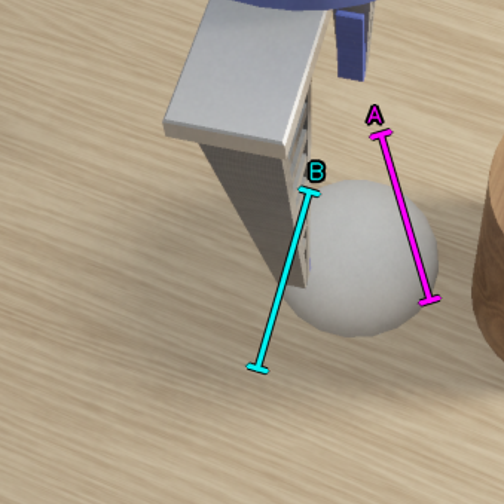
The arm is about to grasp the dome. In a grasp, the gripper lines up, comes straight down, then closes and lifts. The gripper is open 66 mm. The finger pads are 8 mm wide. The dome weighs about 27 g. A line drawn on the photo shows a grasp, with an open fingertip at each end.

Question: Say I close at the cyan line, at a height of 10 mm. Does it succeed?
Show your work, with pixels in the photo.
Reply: Open fingertips: (257, 368) and (309, 191)
Way in: a finger hits the dome at (320, 188).
Answer: No
